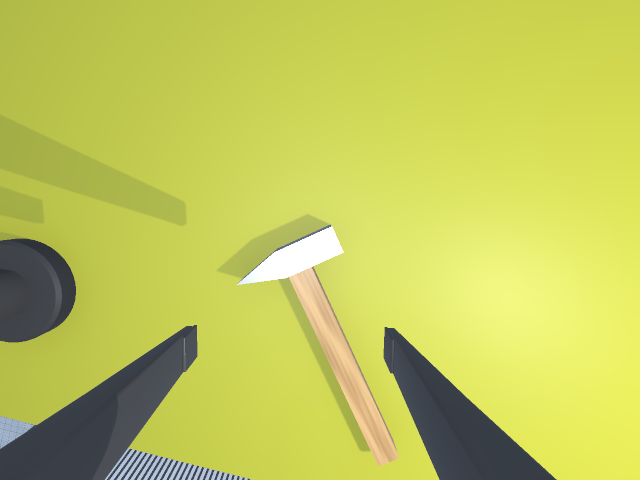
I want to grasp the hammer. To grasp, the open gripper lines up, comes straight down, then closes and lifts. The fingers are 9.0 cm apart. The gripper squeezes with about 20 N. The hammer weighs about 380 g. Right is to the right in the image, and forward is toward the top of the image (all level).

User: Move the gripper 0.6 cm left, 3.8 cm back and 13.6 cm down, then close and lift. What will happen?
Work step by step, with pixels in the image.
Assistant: Open fingertips: (245, 317) and (344, 318)
Their height above the table: 0.9 cm
Way in: clear.
The fingers overlap it by 0.9 cm from their tips.
Width at the pads: 2.2 cm
Once gripped, the pads press on it head-on.
Weight: about 380 g
Center of mass: (303, 269), 4.9 cm horizontally from the middle of where it's gripped
The pads can hold that.
Answer: It's held firmly, and lifts cleanly.

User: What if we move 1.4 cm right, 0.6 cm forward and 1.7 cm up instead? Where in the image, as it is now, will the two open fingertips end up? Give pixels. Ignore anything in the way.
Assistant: (215, 344) and (424, 345)

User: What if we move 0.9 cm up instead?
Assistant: (190, 348) and (387, 350)
